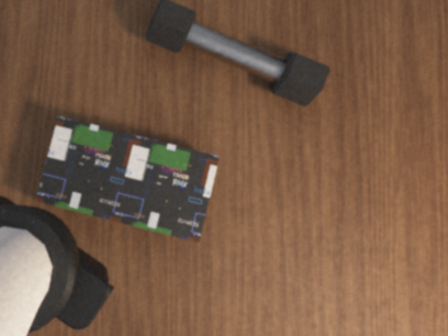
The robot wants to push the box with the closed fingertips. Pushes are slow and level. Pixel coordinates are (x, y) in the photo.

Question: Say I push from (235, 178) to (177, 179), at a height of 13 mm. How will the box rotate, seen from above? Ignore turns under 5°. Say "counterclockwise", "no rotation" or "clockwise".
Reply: no rotation

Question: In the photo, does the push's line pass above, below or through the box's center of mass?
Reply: Through it

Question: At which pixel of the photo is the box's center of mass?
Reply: (126, 180)
